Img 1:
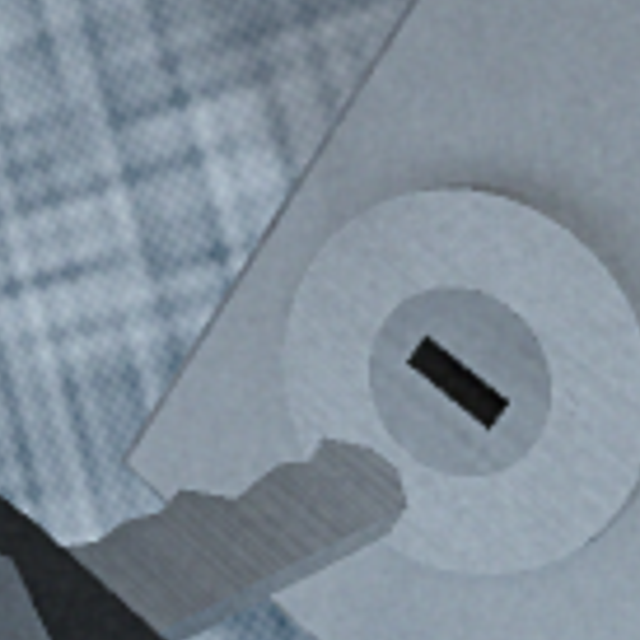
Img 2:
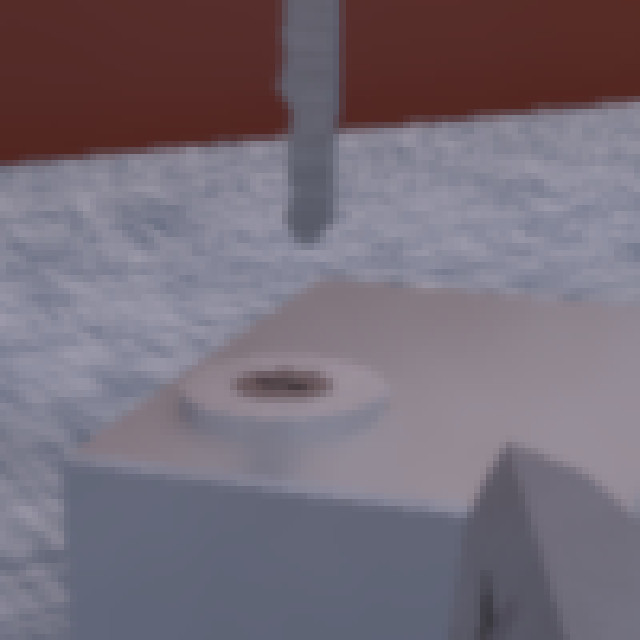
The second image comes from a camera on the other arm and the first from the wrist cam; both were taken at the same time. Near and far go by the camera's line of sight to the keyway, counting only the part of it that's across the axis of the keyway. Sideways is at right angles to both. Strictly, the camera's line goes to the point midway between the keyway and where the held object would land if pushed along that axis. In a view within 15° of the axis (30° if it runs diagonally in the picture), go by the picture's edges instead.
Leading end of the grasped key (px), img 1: [375, 472]
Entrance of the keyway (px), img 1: [457, 381]
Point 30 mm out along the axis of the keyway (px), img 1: [232, 474]
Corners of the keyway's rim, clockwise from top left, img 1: [426, 333], [511, 401], [489, 431], [406, 362]
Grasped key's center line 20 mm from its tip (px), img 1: [200, 552]
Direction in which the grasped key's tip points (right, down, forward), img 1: [0.61, -0.07, 0.79]
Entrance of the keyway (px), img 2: [282, 385]
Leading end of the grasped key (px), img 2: [307, 242]
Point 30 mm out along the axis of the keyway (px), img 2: [281, 139]
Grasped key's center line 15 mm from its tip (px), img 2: [307, 115]
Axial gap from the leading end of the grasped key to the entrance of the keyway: 18.1 mm
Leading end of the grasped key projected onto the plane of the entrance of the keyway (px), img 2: [307, 388]
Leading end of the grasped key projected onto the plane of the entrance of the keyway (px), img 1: [497, 416]

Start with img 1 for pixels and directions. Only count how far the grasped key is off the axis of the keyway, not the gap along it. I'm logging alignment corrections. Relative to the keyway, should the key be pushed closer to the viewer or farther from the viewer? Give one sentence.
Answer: It should be pushed farther from the viewer.
